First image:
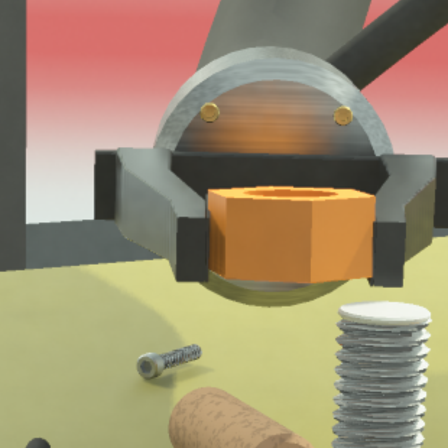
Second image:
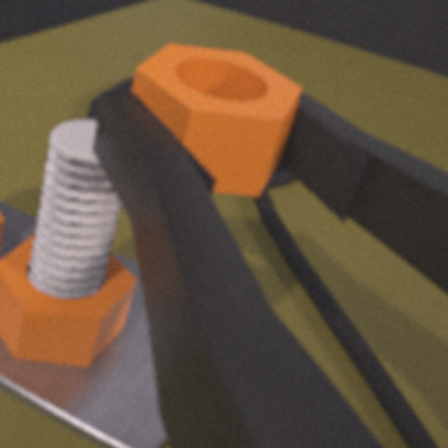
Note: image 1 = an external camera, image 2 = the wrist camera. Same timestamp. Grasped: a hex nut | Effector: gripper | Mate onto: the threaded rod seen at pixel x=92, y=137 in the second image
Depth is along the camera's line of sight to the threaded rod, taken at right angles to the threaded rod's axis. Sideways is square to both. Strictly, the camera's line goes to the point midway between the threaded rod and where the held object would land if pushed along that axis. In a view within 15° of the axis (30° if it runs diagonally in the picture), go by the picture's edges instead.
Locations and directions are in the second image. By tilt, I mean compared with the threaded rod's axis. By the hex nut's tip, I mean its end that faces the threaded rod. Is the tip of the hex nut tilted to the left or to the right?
The tip is tilted to the left.
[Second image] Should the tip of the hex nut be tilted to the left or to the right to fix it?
The tip should be tilted to the right.
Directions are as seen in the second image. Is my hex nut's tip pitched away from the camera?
Yes.
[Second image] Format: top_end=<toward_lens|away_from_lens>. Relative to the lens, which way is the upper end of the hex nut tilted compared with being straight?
top_end=toward_lens
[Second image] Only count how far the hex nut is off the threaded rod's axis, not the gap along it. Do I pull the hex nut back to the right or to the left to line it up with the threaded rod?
left
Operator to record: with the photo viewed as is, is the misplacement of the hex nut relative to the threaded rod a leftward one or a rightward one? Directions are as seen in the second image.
Rightward
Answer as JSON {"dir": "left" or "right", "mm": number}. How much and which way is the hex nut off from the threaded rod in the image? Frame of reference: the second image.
{"dir": "right", "mm": 25.1}
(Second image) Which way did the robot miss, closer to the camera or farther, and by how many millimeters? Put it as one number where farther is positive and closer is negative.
-5.4 mm
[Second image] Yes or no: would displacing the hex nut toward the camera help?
No
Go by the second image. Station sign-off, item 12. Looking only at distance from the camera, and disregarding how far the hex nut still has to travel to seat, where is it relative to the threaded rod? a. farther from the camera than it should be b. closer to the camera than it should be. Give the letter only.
b
